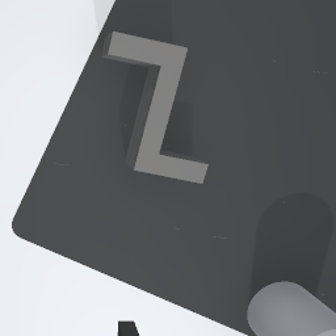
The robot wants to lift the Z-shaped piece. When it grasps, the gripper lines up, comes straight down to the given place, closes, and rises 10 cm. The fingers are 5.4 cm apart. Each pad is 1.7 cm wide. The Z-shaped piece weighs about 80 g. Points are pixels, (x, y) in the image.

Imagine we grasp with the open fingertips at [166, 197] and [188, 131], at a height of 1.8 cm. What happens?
It's held firmly, and lifts cleanly.
